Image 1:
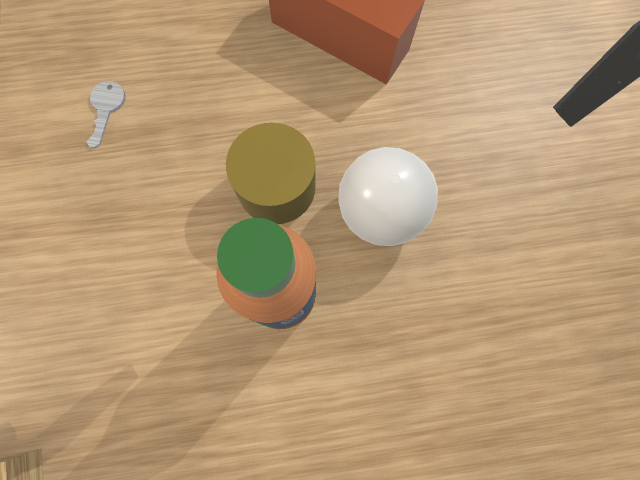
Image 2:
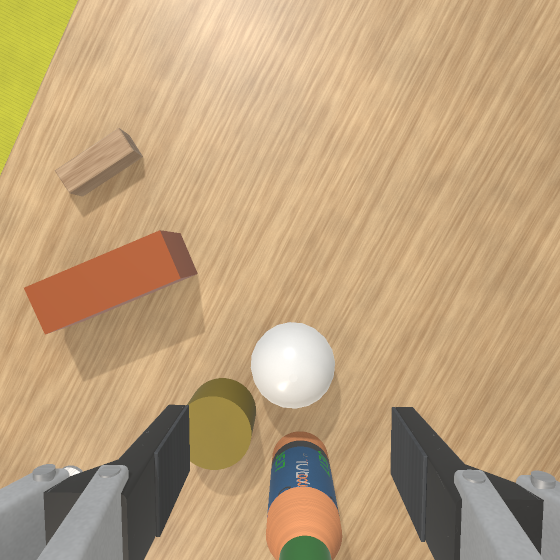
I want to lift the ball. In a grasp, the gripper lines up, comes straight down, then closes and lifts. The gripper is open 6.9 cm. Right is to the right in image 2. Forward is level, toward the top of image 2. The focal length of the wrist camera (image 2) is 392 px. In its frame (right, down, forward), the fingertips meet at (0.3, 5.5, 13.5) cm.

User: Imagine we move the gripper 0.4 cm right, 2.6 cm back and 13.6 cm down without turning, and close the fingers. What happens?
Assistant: It's held firmly, and lifts cleanly.

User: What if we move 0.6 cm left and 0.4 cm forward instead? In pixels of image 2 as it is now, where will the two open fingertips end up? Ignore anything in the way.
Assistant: (173, 427) and (374, 429)

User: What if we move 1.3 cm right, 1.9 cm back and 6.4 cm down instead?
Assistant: (246, 413) and (382, 414)

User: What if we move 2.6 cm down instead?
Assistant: (205, 407) and (374, 409)

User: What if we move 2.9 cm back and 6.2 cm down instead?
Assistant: (221, 434) and (358, 435)

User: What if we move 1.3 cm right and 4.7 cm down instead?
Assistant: (242, 390) and (392, 391)

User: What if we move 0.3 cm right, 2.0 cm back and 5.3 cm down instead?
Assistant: (224, 425) and (367, 427)

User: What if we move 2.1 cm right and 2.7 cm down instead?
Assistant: (256, 407) and (425, 408)

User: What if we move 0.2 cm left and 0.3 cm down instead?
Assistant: (186, 433) and (383, 436)
